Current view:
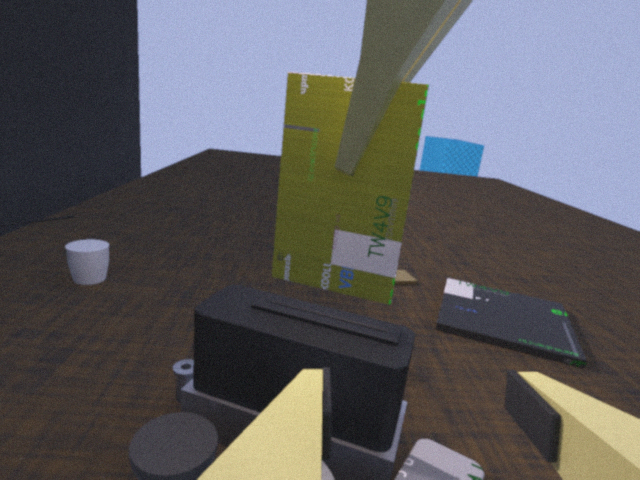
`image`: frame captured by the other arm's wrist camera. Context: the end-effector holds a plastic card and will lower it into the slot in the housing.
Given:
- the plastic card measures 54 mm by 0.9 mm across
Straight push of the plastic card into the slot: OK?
Yes. It's lined up and straight, so guide it straight in.
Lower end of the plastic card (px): (328, 290)
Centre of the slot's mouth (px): (325, 315)
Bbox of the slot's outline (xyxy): [270, 300, 384, 331]
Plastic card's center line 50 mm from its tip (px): (343, 174)
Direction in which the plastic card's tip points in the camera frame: [-0.11, 0.95, 0.30]
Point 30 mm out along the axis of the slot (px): (333, 251)
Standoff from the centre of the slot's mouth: 12.2 mm
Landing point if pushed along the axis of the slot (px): (325, 315)
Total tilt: 0 degrees
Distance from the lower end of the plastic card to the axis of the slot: 0.1 mm
